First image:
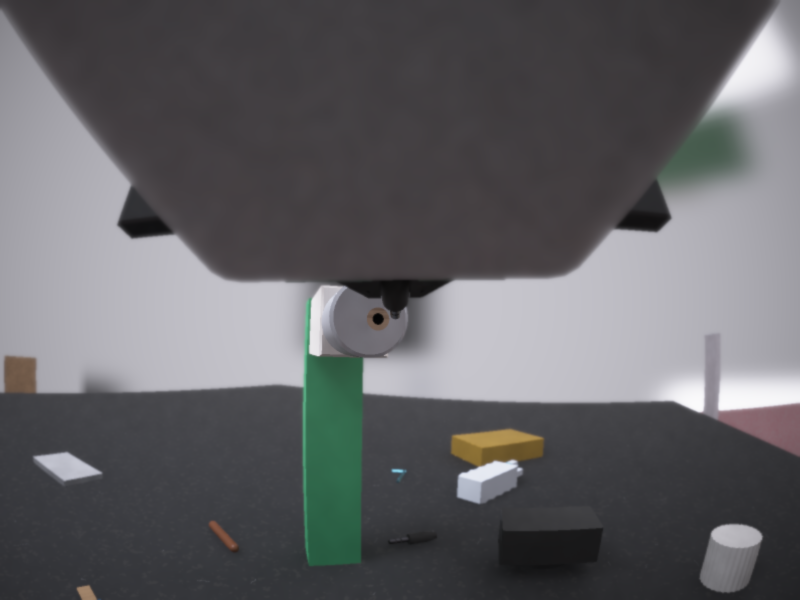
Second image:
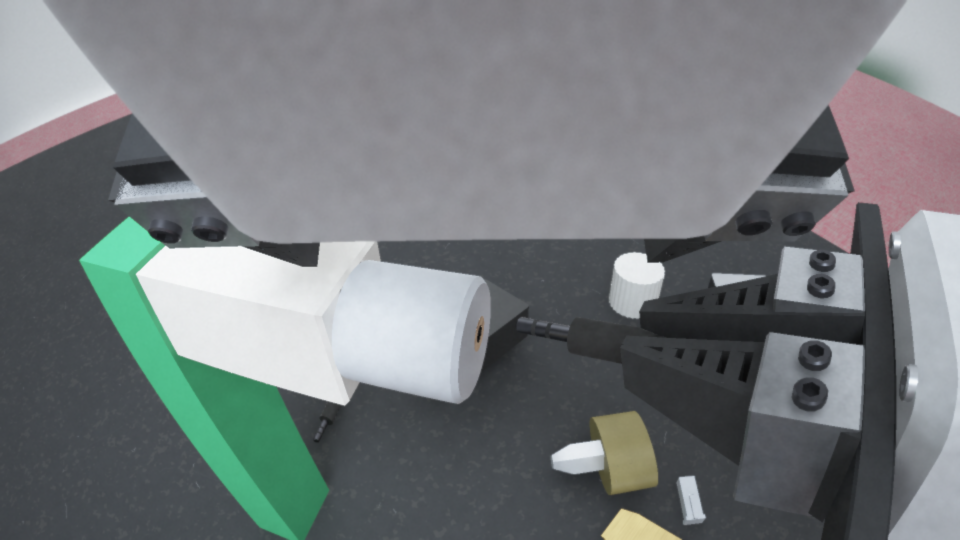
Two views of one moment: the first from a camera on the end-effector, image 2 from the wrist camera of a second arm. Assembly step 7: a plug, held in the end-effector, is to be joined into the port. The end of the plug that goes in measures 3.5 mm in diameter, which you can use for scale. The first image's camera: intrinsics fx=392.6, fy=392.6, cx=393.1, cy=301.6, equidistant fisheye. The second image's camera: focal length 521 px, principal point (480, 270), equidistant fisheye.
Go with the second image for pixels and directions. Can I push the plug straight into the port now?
No. Swing the plug's rear end 2.0° toward the top of the picture and 21.8° further from the camera, pivoting on its tip. Move the plug 3 mm toward the bottom of the picture and 2 mm nearer to the camera. Then push it straight in.
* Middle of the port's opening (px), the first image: (378, 318)
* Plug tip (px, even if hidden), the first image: (395, 314)
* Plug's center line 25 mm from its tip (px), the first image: (395, 284)
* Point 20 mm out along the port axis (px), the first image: (394, 314)
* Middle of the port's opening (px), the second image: (479, 333)
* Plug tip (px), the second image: (518, 324)
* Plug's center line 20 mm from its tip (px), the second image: (601, 340)
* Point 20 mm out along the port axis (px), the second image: (569, 348)
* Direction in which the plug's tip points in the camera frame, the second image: [-0.81, -0.11, 0.57]
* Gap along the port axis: 8 mm
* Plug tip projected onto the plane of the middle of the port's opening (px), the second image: (483, 318)
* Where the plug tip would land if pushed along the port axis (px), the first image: (389, 316)
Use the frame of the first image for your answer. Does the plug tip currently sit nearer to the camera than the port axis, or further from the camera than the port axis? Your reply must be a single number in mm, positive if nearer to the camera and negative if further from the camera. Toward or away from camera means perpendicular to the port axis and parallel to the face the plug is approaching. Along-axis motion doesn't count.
-4
